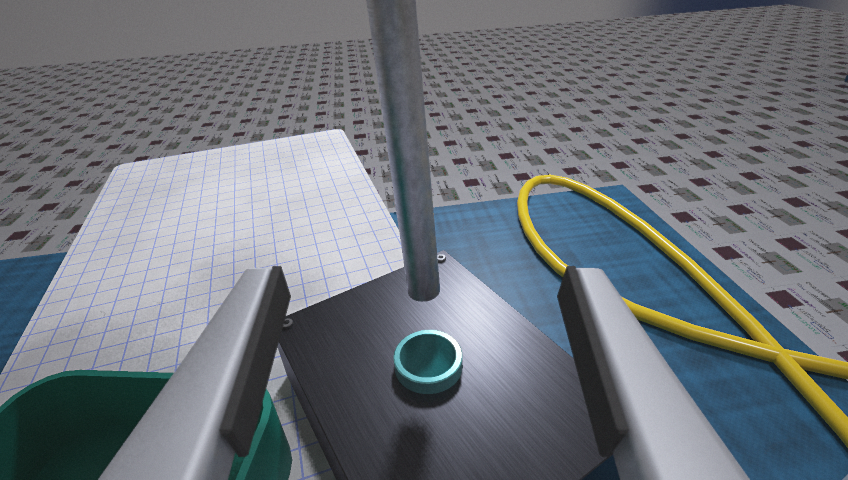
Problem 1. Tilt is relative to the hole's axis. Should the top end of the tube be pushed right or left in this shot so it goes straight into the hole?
Right.
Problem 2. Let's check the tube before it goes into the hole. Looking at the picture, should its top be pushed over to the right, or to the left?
Right
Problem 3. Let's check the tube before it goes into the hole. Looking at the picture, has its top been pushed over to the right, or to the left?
Left
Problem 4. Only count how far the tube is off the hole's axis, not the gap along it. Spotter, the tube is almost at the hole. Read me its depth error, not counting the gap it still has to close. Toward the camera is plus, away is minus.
-6 mm
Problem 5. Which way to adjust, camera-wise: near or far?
Near.
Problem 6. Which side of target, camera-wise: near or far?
Far.
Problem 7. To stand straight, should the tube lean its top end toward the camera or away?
away
